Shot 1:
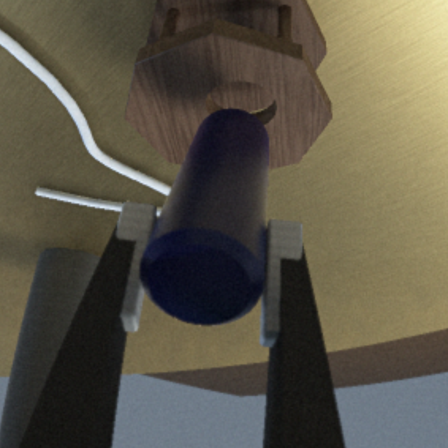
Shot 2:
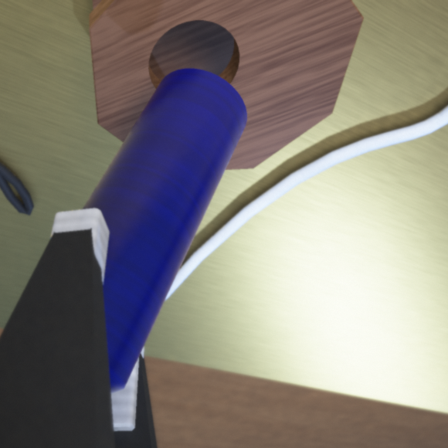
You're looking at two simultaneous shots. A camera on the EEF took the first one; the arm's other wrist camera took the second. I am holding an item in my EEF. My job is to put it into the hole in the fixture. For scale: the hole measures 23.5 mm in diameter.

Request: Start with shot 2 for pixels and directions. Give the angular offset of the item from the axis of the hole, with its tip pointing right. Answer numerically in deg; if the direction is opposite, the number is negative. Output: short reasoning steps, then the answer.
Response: Tip at [203, 103]
50 mm back along its center line: [112, 273]
If it were straight, that would be at [244, 268]
The difference has a component of 133.4 px left
At about 5.4 px/mm, that's 133.4 / 5.4 = 24.7 mm
Its tail end leans asin(24.7 / 50) = 30° that way, so its tip points right
Answer: +30

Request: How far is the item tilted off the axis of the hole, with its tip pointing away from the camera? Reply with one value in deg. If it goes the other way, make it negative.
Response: -2

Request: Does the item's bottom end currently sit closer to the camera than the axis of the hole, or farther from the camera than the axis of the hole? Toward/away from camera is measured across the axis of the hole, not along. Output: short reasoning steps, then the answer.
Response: Shot 2: tip at [203, 103], hole at [194, 64]
Shot 1: tip at [232, 141], hole at [241, 106]
Let g be the gap along the axis, d the offset away from shot 2's camera, and s the offset to the right in shot 2
s ≈ 0.0 mm
In shot 2 it looks 9.1 mm out along the axis: 0.52 g + 0.85 d = 9.1
In shot 1 it looks 10.9 mm out along the axis: 0.73 g + 0.02 d + 0.68 s = 10.9
Solving: g = 14.9 mm, d = 1.6 mm
Answer: Farther
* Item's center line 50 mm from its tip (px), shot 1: [212, 227]
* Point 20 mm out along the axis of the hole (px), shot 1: [236, 154]
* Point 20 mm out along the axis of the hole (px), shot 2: [205, 110]
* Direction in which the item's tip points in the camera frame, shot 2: [0.41, -0.78, 0.47]
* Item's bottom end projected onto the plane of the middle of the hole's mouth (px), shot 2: [195, 70]
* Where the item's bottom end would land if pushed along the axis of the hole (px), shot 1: [236, 106]
